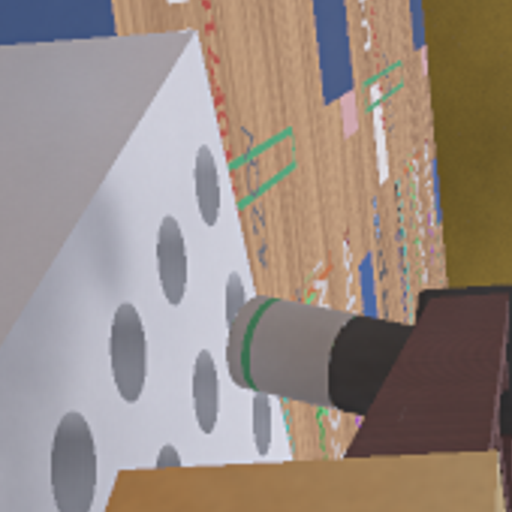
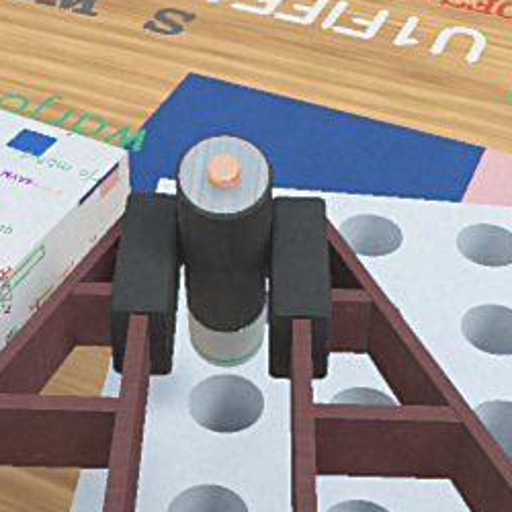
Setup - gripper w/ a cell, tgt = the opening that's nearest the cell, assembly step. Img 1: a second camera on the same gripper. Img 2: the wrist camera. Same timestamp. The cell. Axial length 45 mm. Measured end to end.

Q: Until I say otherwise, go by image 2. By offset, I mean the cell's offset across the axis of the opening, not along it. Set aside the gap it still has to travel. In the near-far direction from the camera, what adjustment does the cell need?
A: Move it nearer the camera.
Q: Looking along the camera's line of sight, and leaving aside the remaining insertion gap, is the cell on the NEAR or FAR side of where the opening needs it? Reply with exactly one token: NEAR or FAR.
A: FAR
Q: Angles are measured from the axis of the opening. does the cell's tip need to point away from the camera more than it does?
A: no
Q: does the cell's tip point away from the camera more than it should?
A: yes
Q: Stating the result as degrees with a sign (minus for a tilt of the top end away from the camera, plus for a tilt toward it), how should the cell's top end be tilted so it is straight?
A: -22°
